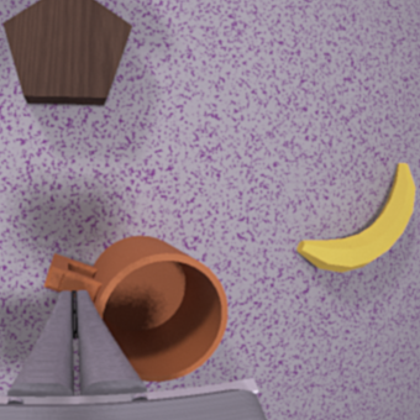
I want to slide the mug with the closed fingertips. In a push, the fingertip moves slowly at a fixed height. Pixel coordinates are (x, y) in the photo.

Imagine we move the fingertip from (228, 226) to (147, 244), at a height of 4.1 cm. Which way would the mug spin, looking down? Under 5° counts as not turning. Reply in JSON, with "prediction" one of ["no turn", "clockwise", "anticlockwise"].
{"prediction": "anticlockwise"}
